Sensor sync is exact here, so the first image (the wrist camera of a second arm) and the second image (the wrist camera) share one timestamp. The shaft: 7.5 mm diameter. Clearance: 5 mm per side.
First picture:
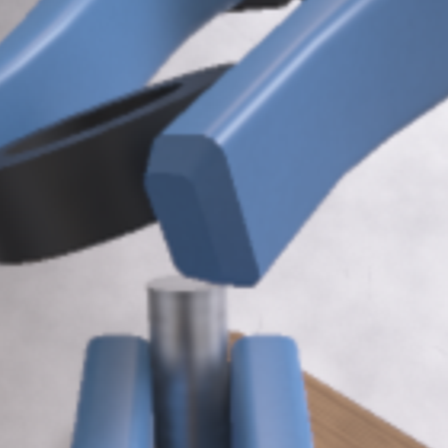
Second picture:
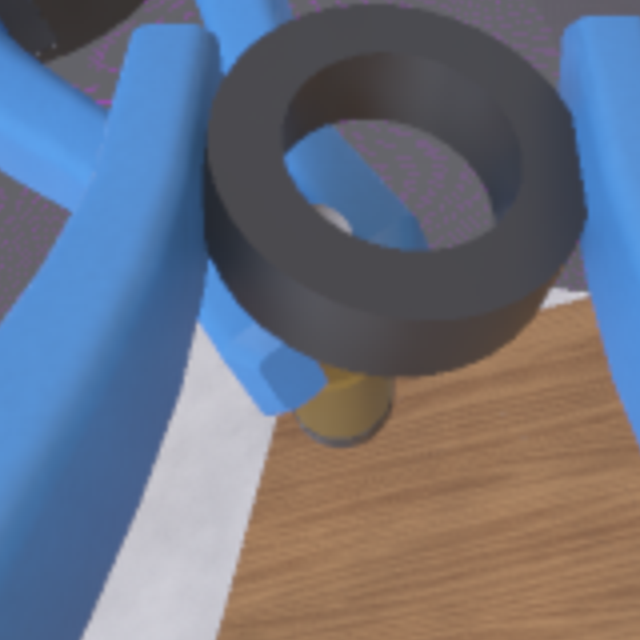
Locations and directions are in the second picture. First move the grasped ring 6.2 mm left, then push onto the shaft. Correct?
Not yet. Swing the grasped ring's rear end 14 deg left and 13 deg towards the camera, pivoting on its leading end. Then make that move, and guide it straight on.
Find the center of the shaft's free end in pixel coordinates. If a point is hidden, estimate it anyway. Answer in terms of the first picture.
(186, 282)
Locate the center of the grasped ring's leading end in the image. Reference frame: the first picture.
(126, 202)
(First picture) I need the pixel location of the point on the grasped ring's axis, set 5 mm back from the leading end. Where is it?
(106, 152)
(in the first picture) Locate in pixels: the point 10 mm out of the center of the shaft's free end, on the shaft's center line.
(182, 172)
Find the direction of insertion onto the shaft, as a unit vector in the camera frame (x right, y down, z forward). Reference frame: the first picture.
[0.04, 0.96, 0.28]
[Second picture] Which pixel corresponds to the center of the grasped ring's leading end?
(382, 209)
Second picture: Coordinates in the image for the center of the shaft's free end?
(308, 246)
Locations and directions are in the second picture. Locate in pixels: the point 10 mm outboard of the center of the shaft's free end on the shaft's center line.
(298, 205)
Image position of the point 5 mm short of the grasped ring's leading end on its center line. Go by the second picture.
(395, 171)
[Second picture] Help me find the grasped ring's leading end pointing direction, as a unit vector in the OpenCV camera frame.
[-0.19, 0.67, 0.72]
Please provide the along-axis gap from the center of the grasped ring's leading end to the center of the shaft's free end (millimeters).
7.1 mm
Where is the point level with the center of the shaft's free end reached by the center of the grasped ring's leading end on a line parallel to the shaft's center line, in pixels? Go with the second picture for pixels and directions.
(384, 238)
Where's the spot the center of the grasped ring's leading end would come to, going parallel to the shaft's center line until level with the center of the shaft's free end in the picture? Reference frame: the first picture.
(130, 277)
